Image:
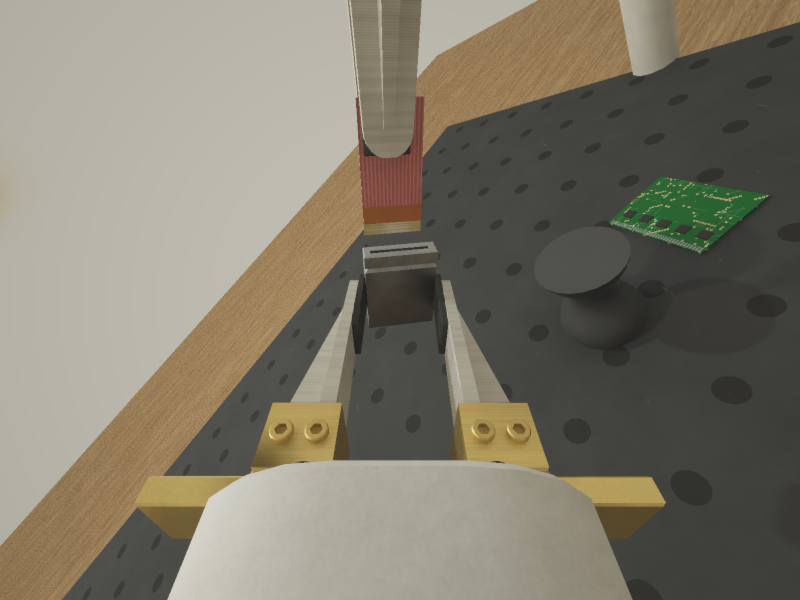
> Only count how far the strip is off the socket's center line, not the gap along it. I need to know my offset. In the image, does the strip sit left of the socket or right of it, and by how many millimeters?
Left of it, 2.8 mm

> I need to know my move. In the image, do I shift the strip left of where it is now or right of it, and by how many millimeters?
Right of it, 2.8 mm

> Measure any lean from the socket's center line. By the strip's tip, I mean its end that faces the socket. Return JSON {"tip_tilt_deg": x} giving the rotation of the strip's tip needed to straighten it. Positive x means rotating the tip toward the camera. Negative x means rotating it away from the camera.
{"tip_tilt_deg": -6}

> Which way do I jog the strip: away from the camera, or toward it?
toward
